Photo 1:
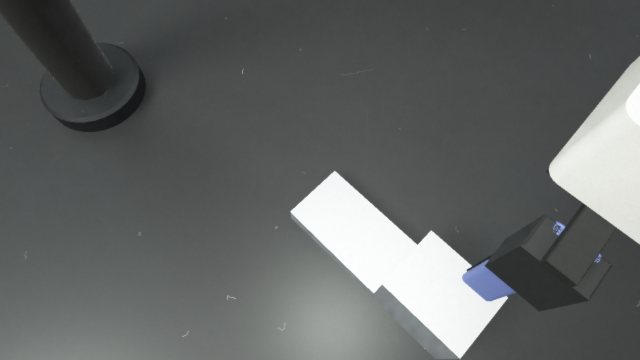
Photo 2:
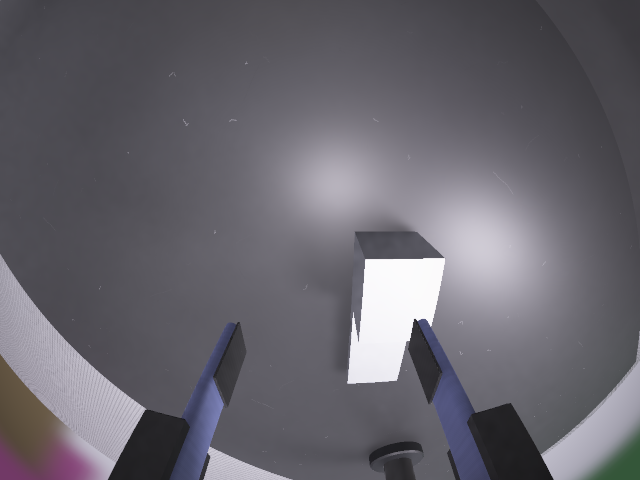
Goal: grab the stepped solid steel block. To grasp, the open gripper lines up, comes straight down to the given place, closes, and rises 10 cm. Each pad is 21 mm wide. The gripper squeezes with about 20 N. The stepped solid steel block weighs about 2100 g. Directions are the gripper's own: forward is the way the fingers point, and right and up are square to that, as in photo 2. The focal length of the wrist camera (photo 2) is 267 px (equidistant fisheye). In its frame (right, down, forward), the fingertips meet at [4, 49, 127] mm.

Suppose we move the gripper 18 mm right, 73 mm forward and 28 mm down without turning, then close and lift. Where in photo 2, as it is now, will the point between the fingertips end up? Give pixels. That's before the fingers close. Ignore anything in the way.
[349, 306]

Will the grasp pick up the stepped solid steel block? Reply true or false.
false

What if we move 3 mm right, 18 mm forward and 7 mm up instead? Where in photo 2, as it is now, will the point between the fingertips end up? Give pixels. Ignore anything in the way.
[331, 308]

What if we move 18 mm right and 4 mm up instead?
[362, 331]

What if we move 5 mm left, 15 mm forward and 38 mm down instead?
[319, 369]

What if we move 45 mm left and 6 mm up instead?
[237, 328]
